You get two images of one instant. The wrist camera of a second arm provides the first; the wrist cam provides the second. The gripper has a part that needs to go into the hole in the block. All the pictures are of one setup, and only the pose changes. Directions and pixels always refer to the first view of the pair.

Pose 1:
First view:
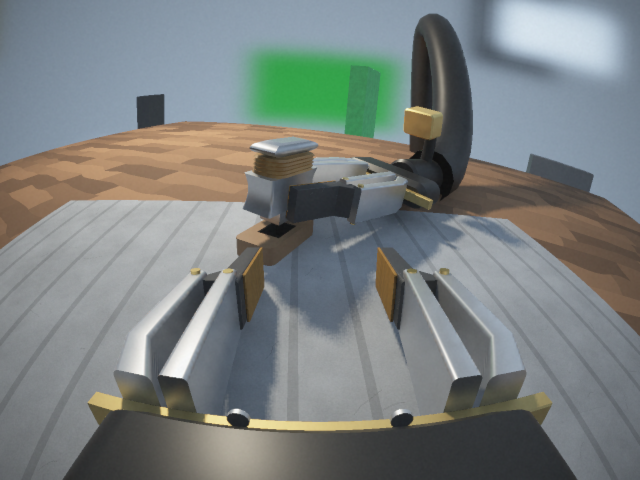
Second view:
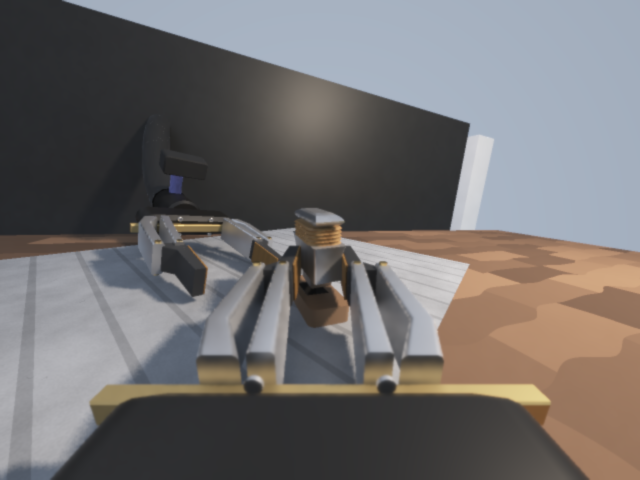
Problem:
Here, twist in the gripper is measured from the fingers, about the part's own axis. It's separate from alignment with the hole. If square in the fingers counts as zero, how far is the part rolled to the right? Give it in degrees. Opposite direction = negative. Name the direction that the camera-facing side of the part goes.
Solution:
20.3
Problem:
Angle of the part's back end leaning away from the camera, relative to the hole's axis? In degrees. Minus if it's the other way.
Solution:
-1.4
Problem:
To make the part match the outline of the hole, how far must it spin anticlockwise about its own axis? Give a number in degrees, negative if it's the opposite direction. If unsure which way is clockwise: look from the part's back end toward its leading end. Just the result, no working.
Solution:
2.0
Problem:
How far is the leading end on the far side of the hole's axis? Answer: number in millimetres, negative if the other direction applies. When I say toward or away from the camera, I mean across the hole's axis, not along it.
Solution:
4.0
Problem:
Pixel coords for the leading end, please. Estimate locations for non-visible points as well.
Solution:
(278,217)
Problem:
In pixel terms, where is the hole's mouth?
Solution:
(277,228)

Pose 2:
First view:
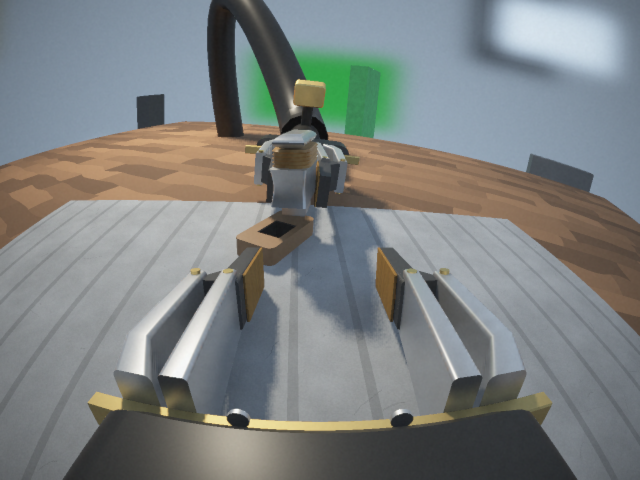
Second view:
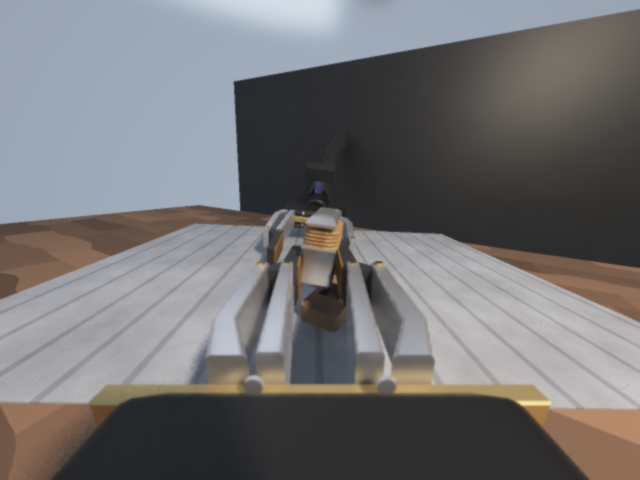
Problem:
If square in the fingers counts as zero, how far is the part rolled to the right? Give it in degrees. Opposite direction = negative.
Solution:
-9.0
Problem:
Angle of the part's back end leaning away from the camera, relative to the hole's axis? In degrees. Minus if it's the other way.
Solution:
1.5
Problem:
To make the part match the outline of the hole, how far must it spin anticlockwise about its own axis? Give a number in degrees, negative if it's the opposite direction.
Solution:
-18.3
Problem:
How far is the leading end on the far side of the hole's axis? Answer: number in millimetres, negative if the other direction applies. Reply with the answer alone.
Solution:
6.7
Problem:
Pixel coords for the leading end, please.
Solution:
(296,210)
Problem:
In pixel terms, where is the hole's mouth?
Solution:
(277,228)

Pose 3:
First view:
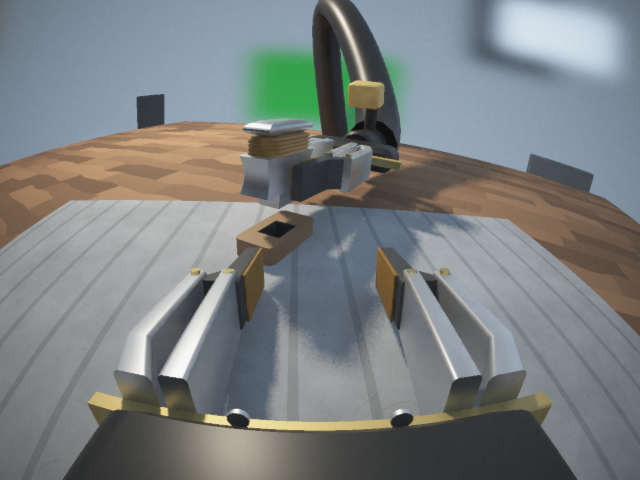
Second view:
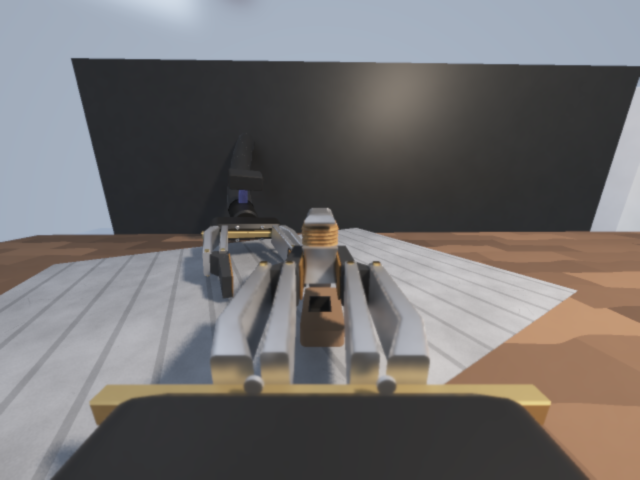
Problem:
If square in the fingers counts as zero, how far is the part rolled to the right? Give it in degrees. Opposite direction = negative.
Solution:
0.0
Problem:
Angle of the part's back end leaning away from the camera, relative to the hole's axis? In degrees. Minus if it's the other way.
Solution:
0.0
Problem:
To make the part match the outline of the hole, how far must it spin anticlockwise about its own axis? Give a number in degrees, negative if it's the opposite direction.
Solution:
0.0
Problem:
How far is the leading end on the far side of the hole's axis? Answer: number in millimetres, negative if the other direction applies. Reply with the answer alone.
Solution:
0.0
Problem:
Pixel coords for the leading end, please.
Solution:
(277,202)
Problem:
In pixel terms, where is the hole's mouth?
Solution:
(277,228)

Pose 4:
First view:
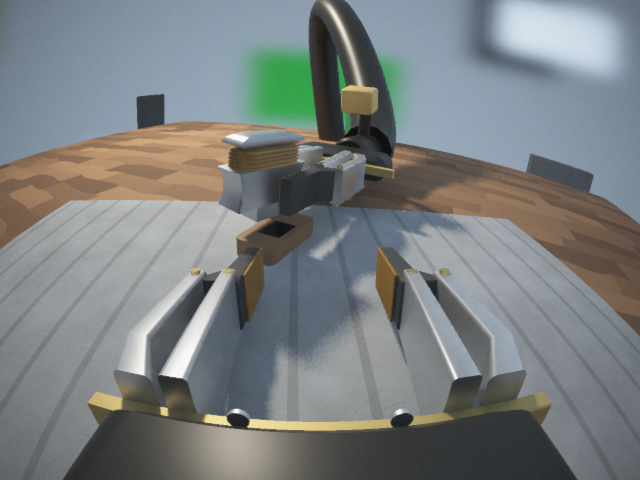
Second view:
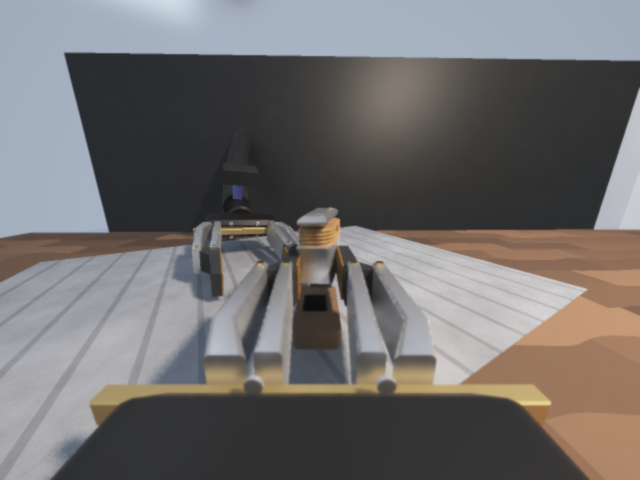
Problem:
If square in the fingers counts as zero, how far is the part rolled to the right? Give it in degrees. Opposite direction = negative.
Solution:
-11.9
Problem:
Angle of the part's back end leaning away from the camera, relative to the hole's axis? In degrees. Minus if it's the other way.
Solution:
-1.8
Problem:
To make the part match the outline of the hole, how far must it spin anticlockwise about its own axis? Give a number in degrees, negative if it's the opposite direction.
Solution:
11.9
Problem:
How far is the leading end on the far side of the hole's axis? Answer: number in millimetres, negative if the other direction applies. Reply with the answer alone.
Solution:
-4.9
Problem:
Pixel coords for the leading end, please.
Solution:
(261,214)
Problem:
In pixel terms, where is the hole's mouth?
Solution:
(277,228)

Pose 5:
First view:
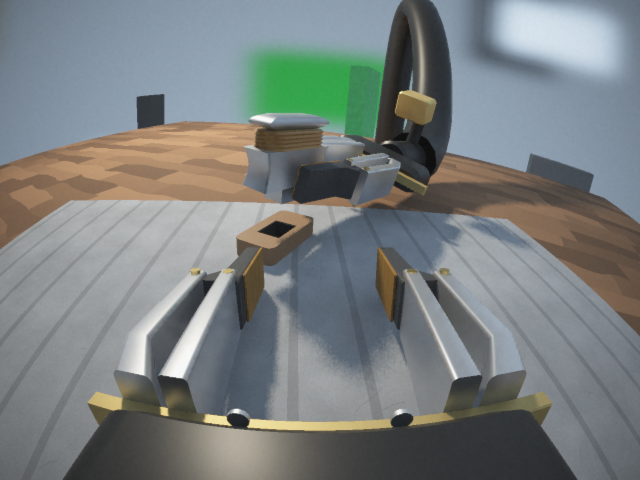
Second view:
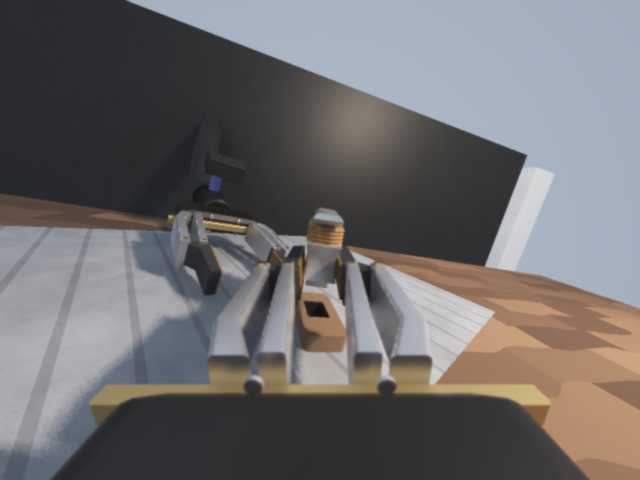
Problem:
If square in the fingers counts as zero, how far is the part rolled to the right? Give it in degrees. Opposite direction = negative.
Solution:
0.2
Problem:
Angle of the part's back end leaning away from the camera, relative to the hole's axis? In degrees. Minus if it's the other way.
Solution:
-1.4
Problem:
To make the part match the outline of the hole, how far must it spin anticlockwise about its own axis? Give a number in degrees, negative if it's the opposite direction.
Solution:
13.0
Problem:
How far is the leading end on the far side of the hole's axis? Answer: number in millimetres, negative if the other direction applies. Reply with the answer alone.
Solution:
-2.4
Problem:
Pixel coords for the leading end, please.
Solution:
(284,197)
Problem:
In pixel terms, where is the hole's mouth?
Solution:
(277,228)
